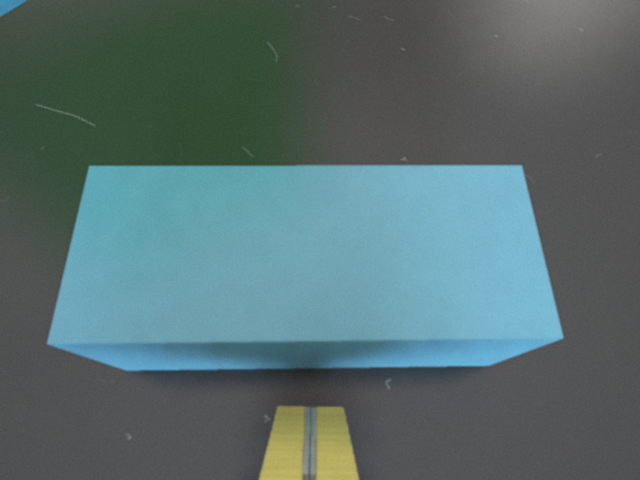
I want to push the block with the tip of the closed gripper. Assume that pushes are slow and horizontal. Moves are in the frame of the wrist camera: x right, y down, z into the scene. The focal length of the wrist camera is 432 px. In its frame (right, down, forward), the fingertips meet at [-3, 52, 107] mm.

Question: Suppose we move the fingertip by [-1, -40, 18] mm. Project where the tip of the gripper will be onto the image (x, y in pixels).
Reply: [308, 280]

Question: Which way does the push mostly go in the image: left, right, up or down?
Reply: up

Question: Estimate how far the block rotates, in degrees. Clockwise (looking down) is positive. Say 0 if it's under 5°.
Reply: 0

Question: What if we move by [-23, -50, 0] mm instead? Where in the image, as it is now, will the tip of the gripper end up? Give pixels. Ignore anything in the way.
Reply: [218, 250]
